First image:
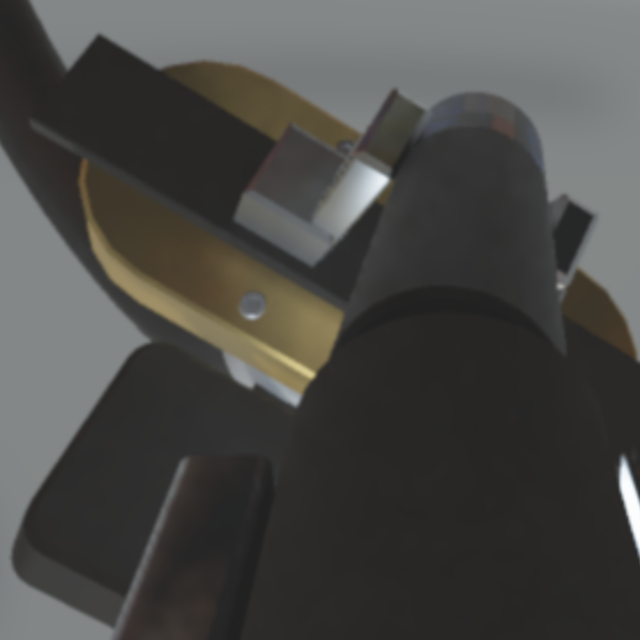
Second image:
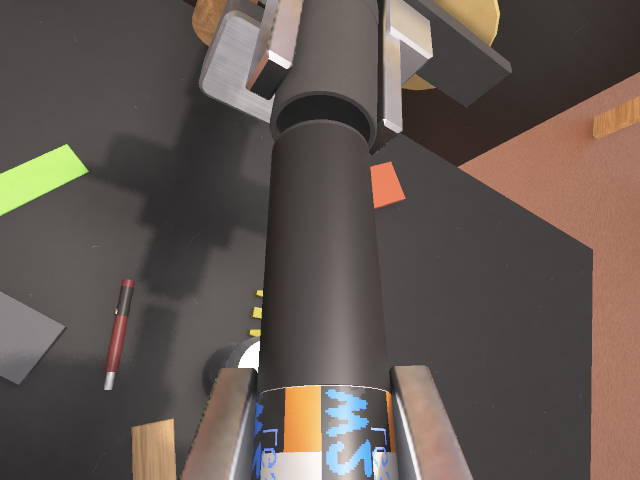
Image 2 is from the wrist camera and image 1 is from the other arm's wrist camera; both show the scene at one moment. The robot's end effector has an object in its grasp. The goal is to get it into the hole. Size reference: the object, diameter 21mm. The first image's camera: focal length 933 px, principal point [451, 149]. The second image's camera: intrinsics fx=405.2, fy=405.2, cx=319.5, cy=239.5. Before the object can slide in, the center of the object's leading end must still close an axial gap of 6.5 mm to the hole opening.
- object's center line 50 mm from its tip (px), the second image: [323, 398]
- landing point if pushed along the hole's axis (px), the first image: [446, 451]
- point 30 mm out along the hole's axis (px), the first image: [443, 273]
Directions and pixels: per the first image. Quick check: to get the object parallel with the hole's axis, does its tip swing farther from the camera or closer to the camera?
farther
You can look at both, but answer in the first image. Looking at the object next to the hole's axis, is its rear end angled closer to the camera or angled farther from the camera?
farther
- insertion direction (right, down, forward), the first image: [0.02, 0.33, -0.95]
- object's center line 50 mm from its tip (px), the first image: [469, 200]
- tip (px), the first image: [445, 402]
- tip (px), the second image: [320, 154]
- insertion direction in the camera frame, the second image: [0.08, -0.87, 0.50]
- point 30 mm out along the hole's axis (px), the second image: [310, 249]
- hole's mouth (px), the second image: [322, 133]
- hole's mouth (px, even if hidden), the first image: [447, 449]
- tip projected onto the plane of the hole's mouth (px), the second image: [322, 132]
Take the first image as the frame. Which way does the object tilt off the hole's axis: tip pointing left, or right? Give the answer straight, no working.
left
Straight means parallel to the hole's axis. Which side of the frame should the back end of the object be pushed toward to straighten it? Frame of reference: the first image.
Left
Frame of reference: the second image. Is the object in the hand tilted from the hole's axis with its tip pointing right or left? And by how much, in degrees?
left, 5.1 degrees
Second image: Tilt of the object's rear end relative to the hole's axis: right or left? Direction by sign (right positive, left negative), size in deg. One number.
5.1
